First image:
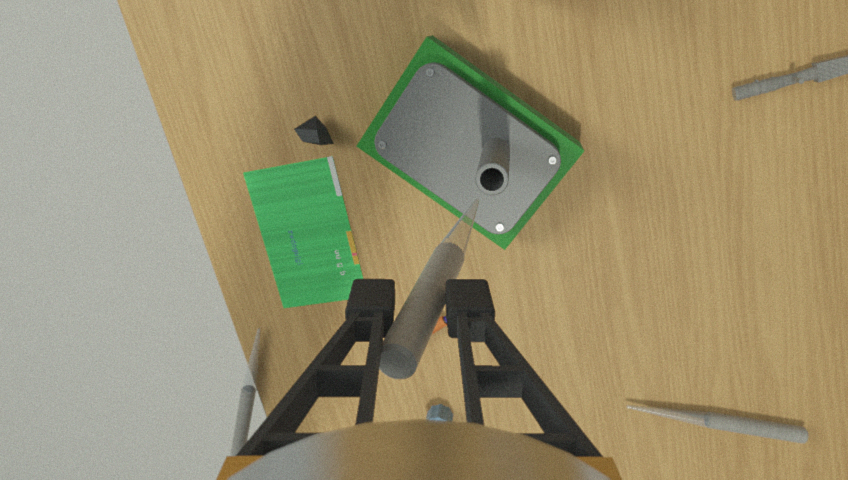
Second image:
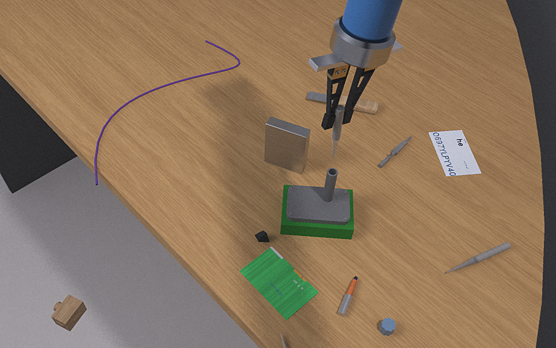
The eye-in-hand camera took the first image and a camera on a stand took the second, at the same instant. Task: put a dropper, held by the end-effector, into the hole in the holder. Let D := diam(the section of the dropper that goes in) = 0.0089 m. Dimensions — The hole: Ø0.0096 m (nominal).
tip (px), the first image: (476, 201)
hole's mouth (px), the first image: (491, 179)
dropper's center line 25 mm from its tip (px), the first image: (463, 228)
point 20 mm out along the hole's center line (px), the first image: (489, 192)
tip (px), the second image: (332, 159)
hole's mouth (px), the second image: (332, 171)
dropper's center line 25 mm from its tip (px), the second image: (334, 147)
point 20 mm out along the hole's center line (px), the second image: (334, 161)
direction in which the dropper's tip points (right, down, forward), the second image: [0.01, 0.51, 0.86]
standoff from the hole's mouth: 28.1 mm
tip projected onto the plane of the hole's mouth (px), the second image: (330, 173)
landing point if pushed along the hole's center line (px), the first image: (481, 181)
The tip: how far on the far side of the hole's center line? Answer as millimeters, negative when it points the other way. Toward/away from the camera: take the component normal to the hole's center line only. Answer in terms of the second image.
-3.6
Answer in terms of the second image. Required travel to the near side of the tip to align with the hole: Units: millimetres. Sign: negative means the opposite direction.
-3.6
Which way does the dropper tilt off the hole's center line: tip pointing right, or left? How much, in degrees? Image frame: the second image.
right, 1 degree
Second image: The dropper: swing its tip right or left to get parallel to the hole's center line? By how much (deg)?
left, 1 degree
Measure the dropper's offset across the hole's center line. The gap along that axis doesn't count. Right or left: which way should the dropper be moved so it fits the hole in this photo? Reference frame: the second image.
right
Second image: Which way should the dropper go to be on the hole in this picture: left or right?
right
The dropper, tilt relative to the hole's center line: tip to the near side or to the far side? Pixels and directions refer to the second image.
far side
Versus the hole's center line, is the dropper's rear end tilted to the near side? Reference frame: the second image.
yes
